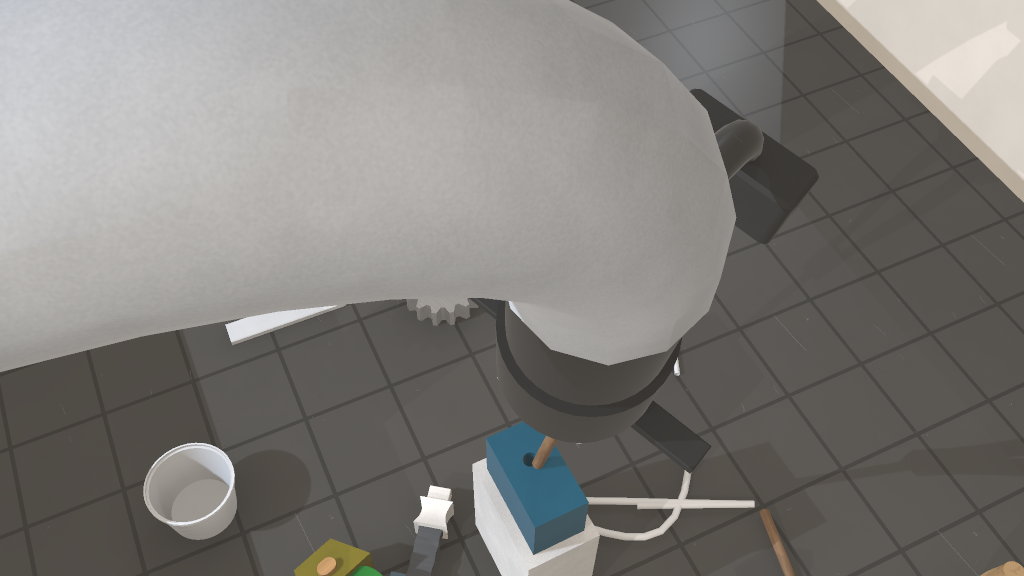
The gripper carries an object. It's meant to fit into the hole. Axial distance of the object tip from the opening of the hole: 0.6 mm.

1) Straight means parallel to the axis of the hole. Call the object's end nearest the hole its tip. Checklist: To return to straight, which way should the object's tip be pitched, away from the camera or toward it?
The tip should be pitched 5.8° toward the camera.
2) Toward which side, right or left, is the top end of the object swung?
right
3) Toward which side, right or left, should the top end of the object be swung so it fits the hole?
left
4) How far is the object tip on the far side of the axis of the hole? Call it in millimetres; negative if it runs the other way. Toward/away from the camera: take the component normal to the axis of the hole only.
-2.6
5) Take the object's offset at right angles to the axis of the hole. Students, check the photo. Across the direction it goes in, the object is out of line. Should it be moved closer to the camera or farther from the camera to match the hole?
Farther
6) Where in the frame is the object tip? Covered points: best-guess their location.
(537, 464)
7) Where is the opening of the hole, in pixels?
(530, 459)
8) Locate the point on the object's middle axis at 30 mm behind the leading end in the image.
(549, 442)
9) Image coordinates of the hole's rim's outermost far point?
(530, 452)
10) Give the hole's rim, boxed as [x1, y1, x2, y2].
[522, 452, 538, 466]
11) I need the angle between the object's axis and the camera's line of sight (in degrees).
22.9°
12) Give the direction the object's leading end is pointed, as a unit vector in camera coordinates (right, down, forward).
[-0.16, 0.49, 0.85]
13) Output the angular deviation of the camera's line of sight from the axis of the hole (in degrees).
26.9°
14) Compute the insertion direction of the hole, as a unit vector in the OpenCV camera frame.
[0.00, 0.59, 0.80]
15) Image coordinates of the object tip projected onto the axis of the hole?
(530, 459)
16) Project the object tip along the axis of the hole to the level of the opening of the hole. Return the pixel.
(537, 464)
